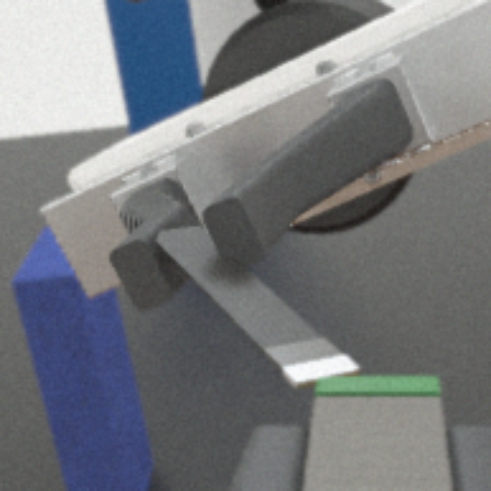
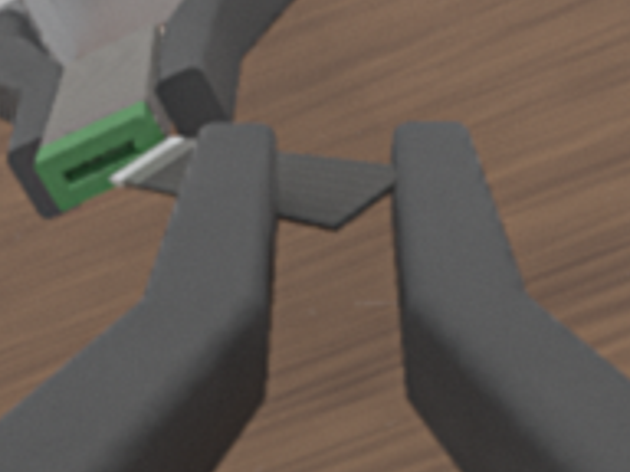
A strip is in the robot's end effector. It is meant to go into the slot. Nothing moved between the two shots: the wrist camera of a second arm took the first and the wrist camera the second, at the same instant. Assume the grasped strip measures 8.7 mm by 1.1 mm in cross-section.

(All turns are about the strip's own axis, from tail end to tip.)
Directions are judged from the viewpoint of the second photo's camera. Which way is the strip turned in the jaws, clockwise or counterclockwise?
Counterclockwise
